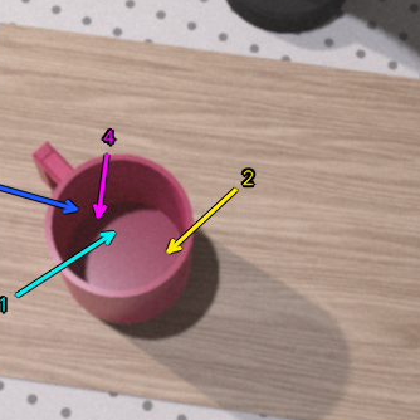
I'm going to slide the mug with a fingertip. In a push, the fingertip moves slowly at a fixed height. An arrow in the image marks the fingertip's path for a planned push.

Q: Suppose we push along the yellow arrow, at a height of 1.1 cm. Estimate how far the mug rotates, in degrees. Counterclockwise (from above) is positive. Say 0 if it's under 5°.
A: -16
